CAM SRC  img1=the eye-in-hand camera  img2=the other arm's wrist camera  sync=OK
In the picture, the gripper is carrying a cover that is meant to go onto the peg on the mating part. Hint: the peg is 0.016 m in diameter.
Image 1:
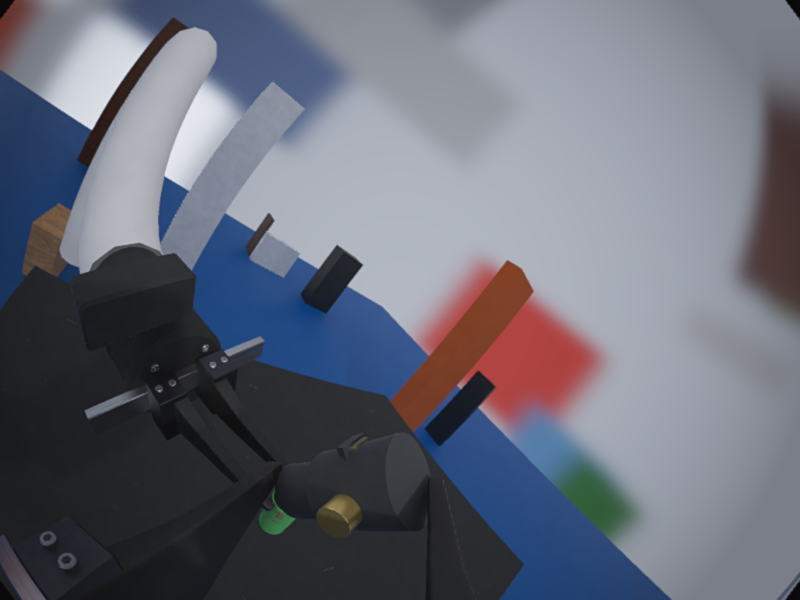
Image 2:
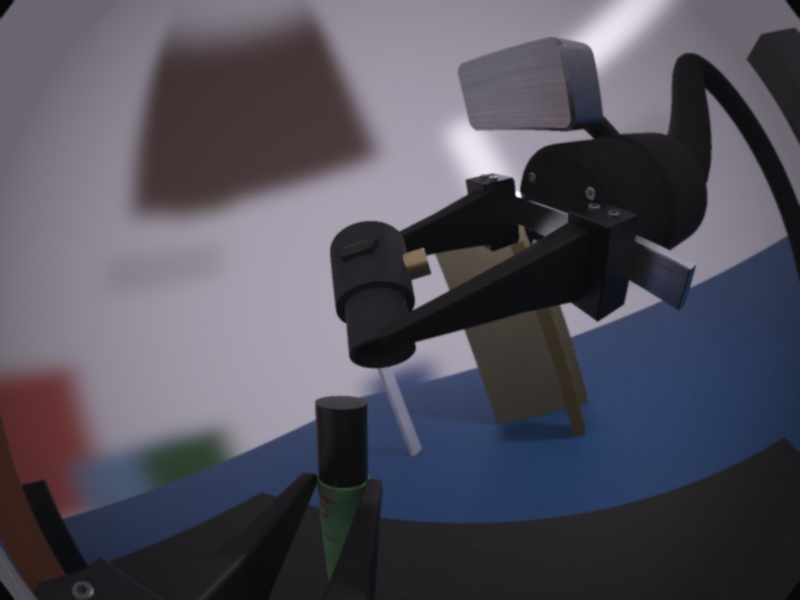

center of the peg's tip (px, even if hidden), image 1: (303, 481)
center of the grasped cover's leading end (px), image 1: (295, 491)
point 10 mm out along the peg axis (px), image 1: (309, 472)
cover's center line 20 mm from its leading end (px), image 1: (341, 489)
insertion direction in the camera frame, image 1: [-0.48, 0.76, 0.43]
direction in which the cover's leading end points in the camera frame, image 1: [-0.88, 0.36, 0.29]
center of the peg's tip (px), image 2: (341, 402)
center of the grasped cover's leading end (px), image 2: (383, 354)
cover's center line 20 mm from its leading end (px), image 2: (374, 301)
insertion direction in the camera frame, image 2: [-0.02, 1.00, -0.07]
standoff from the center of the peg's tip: 14.9 mm
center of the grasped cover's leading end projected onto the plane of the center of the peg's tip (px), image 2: (382, 402)
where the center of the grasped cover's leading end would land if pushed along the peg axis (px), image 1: (287, 502)

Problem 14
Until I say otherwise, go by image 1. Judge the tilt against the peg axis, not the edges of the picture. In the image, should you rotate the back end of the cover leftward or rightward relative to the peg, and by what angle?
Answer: Leftward, 34°

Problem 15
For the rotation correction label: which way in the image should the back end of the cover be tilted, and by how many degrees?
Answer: Left, 34°

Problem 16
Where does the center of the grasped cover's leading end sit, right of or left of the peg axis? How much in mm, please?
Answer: 4.4 mm left

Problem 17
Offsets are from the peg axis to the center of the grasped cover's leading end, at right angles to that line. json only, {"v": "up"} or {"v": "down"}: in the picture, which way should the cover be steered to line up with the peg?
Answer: {"v": "up"}

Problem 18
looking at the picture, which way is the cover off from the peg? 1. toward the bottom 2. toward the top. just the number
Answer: 1

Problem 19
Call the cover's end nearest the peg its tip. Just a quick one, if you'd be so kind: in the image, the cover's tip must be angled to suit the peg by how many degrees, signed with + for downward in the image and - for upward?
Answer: +4°

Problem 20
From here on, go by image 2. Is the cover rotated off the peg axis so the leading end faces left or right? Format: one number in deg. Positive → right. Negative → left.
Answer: 7

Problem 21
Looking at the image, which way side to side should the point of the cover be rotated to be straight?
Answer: Left
